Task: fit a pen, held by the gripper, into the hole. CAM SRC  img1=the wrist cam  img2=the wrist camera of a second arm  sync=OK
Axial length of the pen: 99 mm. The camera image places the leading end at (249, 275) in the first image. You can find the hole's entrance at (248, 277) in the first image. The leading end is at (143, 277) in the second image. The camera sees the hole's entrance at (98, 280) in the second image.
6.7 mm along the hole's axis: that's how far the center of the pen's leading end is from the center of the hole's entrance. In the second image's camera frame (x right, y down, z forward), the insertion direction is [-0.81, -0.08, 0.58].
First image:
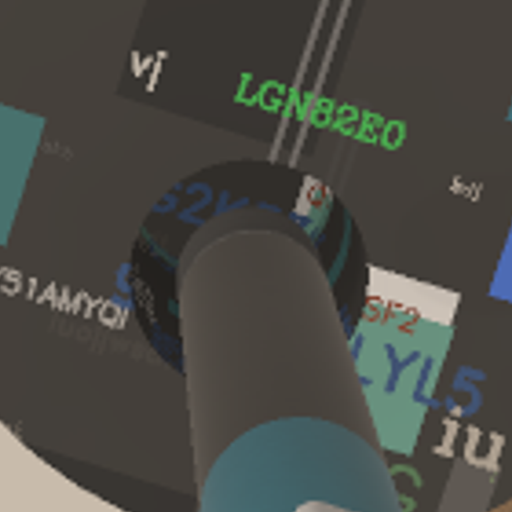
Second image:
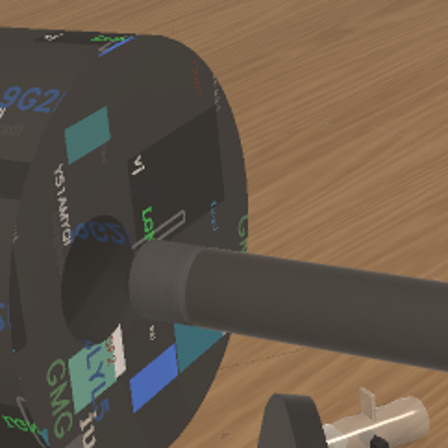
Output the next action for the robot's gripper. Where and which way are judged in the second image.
It's lined up and straight, so guide it straight in.
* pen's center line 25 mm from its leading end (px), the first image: (267, 361)
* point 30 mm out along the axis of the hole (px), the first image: (267, 378)
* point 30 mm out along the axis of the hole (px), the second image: (288, 310)
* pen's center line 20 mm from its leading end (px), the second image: (271, 298)
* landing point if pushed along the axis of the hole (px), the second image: (104, 271)
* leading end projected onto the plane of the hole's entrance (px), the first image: (245, 256)
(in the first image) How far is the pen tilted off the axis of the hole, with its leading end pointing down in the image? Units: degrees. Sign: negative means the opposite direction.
0
